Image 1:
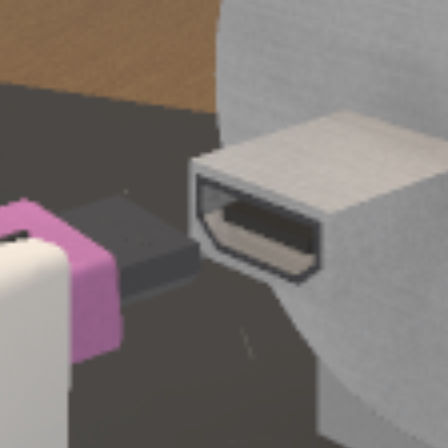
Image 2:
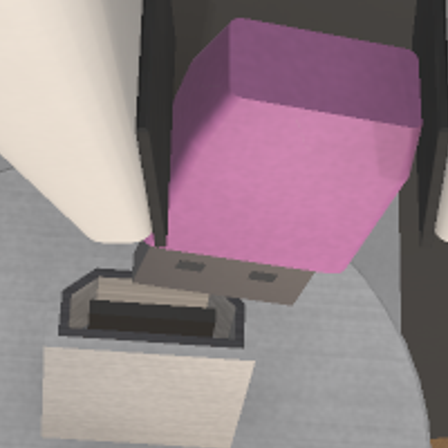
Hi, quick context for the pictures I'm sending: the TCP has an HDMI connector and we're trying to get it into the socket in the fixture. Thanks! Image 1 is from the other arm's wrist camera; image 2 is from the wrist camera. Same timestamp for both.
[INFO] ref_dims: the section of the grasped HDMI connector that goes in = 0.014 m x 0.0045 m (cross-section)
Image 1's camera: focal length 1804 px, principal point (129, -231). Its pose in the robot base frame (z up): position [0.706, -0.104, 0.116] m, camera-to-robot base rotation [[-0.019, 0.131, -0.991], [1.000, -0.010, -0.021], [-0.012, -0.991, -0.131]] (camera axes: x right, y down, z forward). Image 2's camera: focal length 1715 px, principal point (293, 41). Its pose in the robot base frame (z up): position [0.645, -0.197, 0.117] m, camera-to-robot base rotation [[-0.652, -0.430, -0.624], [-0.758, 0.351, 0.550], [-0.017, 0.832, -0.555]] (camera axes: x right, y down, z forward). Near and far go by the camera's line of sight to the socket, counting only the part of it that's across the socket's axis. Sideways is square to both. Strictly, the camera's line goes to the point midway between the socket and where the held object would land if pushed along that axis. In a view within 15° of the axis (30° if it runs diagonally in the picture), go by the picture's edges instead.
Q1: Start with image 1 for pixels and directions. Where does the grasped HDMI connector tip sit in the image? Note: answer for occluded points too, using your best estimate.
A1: (162, 240)
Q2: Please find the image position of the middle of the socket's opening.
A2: (257, 232)
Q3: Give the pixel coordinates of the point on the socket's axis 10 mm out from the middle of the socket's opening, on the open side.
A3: (175, 262)
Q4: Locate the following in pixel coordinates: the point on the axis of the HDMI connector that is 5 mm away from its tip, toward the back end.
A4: (114, 256)
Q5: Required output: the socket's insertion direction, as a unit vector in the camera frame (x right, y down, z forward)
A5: [0.76, -0.09, 0.64]
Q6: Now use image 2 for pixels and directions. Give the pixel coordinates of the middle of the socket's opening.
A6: (153, 307)
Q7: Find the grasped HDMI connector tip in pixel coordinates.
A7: (212, 272)
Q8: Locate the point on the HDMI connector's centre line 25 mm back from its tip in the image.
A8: (305, 109)
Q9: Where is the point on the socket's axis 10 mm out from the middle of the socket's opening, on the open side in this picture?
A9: (161, 256)
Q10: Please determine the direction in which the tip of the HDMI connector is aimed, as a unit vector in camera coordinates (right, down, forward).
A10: [-0.31, 0.58, 0.75]
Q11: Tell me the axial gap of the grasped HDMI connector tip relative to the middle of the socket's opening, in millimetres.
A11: 7.6 mm
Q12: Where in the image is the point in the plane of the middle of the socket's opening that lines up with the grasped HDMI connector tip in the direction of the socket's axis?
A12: (204, 310)
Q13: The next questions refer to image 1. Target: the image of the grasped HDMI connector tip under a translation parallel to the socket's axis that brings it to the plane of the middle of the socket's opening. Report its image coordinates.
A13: (223, 219)
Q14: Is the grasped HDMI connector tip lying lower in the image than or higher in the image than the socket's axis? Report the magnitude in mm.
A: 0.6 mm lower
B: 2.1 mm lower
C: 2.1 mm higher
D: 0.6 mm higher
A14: C
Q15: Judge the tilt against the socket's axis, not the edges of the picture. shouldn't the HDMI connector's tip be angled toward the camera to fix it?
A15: no
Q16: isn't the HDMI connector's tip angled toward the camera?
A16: yes
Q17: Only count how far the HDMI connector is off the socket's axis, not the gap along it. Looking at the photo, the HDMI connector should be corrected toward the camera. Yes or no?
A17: Yes
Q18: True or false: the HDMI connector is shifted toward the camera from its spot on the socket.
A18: False
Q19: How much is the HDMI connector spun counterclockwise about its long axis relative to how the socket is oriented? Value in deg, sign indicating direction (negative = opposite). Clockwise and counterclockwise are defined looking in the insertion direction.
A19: 1
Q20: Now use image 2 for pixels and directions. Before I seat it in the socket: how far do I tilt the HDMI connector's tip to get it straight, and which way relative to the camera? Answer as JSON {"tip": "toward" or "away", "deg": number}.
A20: {"tip": "away", "deg": 6}
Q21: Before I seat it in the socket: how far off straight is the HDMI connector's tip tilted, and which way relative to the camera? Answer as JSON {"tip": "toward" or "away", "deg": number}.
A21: {"tip": "toward", "deg": 6}
